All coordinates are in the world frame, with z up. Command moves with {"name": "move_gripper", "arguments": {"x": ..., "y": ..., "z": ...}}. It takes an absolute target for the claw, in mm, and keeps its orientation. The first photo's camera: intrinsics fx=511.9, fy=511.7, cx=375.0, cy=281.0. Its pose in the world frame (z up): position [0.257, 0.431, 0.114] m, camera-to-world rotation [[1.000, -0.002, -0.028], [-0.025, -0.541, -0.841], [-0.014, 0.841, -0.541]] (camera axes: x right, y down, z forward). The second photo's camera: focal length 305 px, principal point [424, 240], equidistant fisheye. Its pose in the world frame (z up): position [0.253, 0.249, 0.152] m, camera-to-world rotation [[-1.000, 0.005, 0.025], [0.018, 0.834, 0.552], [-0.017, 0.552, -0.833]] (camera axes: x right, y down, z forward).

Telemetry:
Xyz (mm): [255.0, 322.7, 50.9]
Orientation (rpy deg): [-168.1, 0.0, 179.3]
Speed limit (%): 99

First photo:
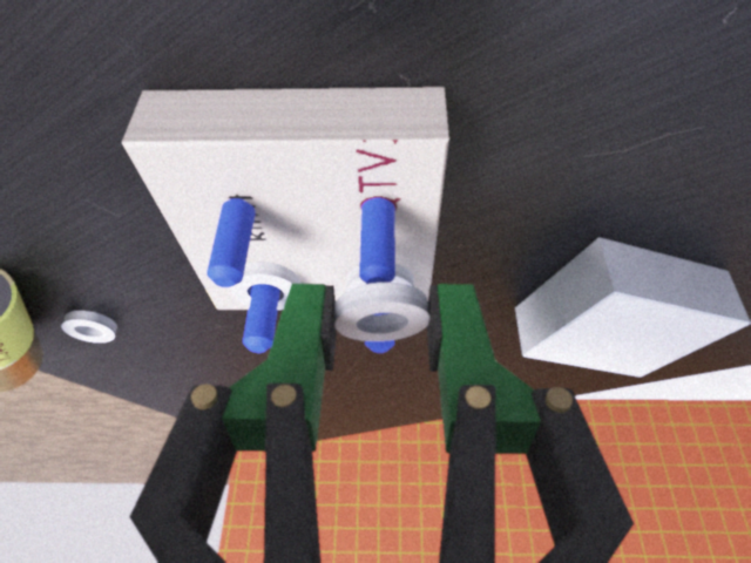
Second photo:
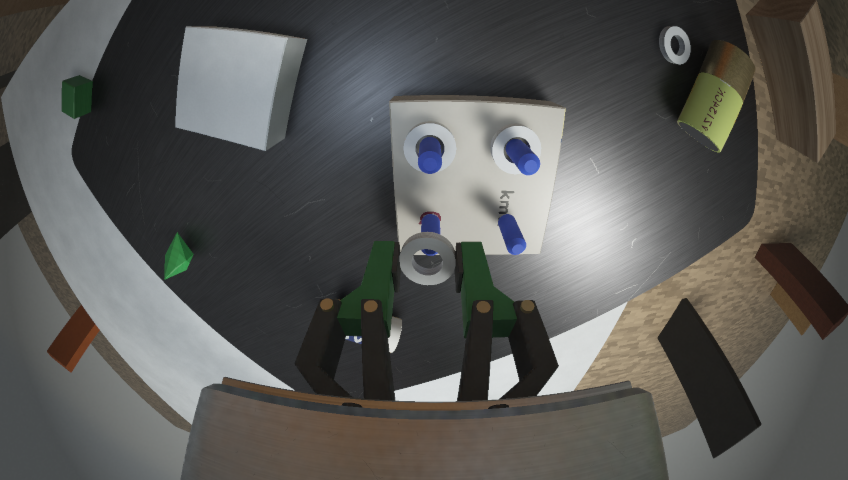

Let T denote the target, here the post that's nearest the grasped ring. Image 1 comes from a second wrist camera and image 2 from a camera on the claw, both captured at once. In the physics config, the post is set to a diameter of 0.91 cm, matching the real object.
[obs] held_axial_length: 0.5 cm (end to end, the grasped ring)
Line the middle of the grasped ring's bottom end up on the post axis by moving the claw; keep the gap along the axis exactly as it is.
{"name": "move_gripper", "arguments": {"x": 254.0, "y": 323.7, "z": 50.9}}

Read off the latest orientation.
[-168.1, 0.0, 179.3]

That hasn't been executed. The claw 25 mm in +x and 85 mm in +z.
{"name": "move_gripper", "arguments": {"x": 280.0, "y": 322.7, "z": 135.9}}
